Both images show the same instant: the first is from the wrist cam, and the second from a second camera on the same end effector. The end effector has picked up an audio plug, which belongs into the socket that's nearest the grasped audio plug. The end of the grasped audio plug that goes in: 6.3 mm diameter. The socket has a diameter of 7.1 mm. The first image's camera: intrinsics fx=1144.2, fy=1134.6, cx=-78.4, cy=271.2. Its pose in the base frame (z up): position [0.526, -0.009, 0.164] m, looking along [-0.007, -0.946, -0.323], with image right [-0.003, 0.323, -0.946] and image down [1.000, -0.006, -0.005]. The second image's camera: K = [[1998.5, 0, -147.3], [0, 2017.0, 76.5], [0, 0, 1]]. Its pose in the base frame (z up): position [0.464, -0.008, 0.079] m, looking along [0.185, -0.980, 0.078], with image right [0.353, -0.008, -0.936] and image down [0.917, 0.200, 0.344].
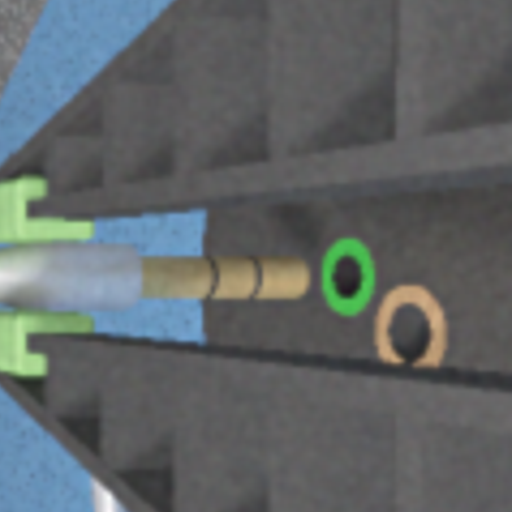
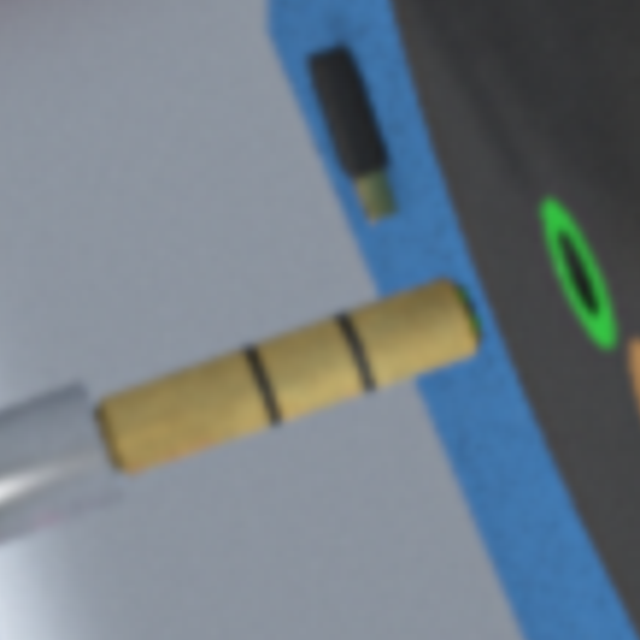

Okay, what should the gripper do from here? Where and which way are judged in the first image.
It's lined up and straight, so slide it straight in.

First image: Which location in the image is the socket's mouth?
[347, 276]

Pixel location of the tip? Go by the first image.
[300, 277]

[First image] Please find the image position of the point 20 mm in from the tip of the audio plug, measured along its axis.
[186, 276]

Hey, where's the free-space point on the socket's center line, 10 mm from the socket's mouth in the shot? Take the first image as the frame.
[293, 276]

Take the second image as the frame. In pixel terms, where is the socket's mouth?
[578, 273]

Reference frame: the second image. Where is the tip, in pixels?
[471, 311]

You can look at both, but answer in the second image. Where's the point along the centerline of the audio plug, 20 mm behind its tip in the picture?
[224, 397]

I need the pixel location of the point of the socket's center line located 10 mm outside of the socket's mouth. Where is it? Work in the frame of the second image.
[453, 317]

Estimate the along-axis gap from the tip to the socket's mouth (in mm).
9

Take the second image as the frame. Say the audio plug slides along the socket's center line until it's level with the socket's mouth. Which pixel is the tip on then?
[577, 273]

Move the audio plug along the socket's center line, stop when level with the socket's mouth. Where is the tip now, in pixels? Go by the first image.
[346, 277]

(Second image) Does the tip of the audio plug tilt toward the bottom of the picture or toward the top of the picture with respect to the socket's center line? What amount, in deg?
0°
